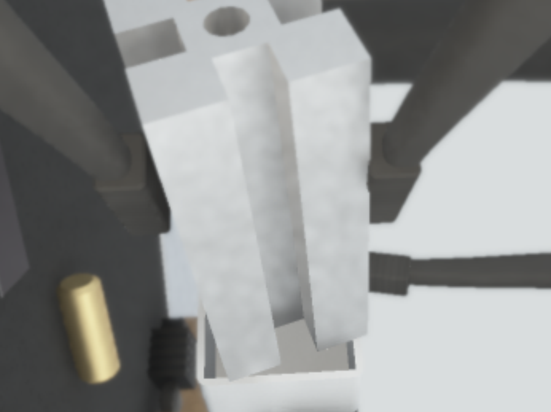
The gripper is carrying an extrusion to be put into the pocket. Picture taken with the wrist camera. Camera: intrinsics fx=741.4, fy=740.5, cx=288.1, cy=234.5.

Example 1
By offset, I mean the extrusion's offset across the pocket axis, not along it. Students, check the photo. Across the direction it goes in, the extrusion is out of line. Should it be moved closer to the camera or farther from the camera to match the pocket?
Closer
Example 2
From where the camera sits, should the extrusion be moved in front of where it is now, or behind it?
in front
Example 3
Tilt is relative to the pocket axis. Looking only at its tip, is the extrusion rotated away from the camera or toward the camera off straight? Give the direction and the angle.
Toward the camera, 3°
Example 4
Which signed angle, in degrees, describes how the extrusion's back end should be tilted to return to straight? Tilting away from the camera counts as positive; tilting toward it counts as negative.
-3°
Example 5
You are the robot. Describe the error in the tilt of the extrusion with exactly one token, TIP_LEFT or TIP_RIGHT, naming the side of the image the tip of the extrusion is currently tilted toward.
TIP_RIGHT
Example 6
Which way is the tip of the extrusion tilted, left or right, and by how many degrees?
Right, 2 degrees
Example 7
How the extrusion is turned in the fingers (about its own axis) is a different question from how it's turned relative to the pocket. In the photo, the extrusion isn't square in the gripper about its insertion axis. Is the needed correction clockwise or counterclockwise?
Clockwise
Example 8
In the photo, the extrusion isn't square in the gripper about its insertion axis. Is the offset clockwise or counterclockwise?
Counterclockwise
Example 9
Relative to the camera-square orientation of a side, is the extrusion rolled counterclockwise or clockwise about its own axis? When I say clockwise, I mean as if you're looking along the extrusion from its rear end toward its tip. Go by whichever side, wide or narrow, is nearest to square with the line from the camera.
Counterclockwise
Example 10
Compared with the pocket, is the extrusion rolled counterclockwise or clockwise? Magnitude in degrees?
16° counterclockwise
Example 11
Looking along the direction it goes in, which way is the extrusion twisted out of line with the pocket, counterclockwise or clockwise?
It's twisted 16° counterclockwise out of line.
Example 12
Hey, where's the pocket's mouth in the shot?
(277, 307)
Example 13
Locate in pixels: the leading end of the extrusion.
(276, 299)
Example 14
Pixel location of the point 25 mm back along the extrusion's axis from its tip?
(264, 230)
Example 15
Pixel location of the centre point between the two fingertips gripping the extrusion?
(262, 205)
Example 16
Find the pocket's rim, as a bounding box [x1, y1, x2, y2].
[204, 242, 356, 378]
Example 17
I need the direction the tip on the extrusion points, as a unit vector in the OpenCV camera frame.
[0.08, 0.59, 0.80]
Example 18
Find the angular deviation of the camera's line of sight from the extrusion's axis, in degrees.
32
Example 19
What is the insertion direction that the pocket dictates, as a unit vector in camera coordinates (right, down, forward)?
[0.04, 0.56, 0.83]
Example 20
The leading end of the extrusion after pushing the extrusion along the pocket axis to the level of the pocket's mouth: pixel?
(277, 302)
